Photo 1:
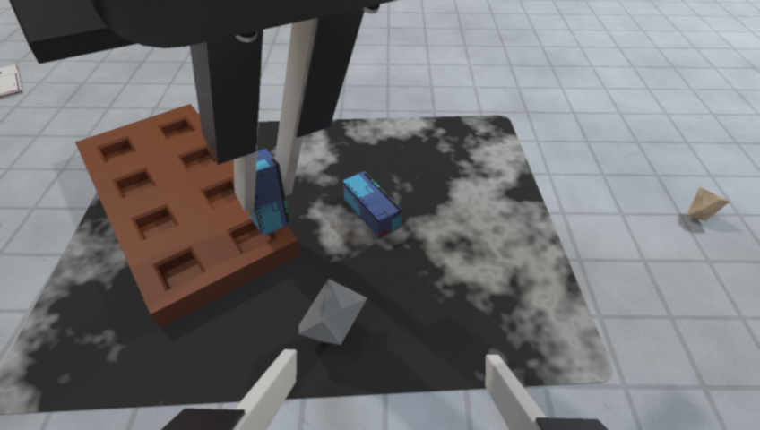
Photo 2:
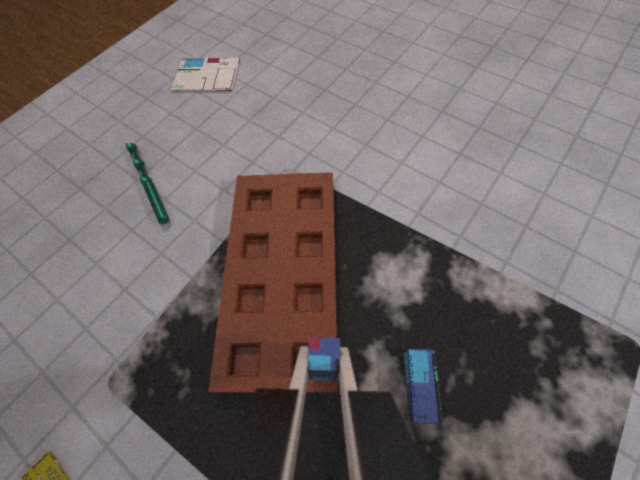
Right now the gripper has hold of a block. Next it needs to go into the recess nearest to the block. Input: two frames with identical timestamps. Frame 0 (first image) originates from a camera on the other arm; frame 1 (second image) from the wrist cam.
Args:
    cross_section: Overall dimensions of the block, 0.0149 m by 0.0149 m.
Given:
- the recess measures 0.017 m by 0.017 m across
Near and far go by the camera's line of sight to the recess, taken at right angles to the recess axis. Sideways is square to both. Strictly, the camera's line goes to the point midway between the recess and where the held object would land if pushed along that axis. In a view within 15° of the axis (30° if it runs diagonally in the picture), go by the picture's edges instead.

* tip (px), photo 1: [270, 222]
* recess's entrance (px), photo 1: [251, 233]
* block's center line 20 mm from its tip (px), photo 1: [264, 192]
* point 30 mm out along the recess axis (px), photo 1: [238, 192]
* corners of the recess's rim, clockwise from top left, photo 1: [229, 230], [258, 216], [273, 236], [242, 251]
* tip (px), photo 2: [323, 367]
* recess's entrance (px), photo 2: [307, 359]
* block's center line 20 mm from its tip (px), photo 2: [323, 360]
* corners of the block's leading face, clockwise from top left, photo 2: [311, 353], [336, 353], [336, 381], [310, 380]
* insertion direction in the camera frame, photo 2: [0.05, 0.41, 0.91]
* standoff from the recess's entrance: 6.7 mm
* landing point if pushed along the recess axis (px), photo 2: [324, 368]
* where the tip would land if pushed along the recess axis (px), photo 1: [273, 230]
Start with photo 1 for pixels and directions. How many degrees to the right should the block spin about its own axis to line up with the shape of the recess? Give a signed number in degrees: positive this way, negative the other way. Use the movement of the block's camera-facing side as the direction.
1
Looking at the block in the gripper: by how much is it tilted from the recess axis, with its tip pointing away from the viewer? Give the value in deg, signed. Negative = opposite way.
-5
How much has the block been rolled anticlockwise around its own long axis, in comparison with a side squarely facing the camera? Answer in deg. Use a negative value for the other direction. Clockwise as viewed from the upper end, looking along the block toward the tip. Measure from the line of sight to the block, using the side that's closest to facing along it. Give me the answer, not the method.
16
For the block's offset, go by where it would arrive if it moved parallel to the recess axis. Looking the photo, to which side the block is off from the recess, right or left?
Right
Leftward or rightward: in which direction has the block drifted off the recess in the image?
Rightward
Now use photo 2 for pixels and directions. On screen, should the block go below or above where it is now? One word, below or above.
above
